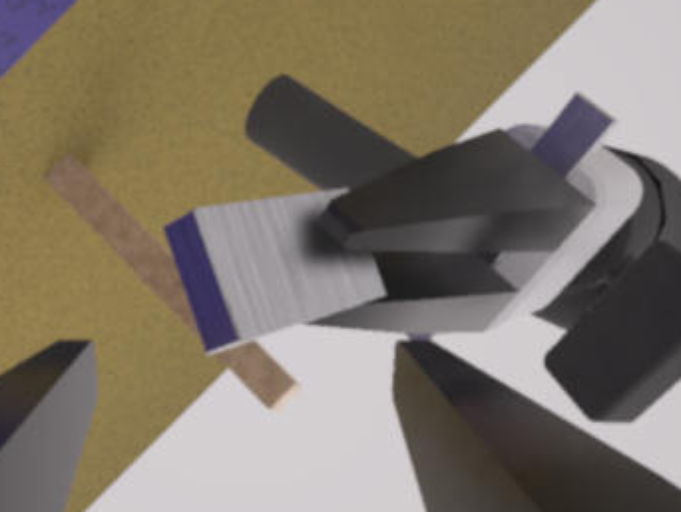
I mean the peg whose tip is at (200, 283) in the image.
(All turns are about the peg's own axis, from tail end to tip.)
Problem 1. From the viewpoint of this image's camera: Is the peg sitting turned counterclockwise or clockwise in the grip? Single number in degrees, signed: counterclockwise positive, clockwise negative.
-30

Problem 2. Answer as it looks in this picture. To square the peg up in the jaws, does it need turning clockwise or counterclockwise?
counterclockwise

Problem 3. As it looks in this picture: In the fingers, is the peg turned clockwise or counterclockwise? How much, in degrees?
clockwise, 30°

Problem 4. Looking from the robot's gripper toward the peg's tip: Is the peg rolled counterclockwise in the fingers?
yes
